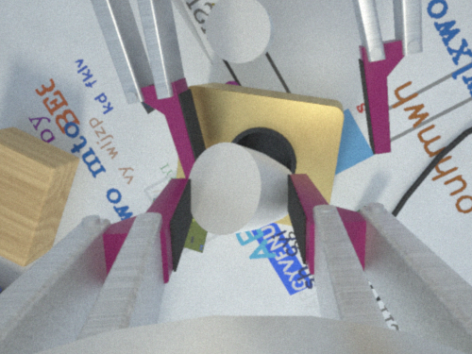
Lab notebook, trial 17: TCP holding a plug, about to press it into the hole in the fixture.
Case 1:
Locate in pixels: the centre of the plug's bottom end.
(271, 191)

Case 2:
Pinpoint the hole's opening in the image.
(260, 162)

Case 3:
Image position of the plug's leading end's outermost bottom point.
(266, 220)

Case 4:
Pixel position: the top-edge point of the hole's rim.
(260, 132)

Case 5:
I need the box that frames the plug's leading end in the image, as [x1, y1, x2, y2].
[247, 162, 296, 221]

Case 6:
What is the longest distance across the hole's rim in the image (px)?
62 px

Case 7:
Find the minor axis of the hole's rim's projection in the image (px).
59 px

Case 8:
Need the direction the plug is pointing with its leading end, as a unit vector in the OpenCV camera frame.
[0.49, 0.16, 0.86]

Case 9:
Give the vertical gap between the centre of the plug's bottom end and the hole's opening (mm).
31.8 mm

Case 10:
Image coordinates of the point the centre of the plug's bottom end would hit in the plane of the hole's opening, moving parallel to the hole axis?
(281, 172)

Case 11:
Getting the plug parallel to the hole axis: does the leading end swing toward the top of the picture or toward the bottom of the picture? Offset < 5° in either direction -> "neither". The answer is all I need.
Up

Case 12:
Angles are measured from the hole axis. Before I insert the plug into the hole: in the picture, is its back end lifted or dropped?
Lifted

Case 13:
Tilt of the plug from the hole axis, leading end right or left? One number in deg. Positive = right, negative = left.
+21.6

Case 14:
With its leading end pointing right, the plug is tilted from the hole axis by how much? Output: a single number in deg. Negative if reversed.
+21.6

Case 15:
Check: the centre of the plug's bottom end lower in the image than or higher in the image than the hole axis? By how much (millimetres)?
Lower, 4.6 mm

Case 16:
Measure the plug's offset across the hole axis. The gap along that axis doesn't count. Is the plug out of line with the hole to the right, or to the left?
right

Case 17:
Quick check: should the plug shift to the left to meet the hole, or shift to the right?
It should shift to the left.
